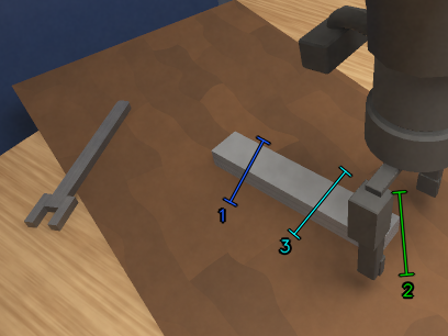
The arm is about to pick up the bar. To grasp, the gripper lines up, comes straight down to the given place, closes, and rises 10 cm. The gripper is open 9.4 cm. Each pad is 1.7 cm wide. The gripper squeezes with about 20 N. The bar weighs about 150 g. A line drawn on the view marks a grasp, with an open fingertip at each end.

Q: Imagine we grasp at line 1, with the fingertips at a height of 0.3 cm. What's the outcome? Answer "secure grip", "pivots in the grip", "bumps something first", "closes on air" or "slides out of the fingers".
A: pivots in the grip
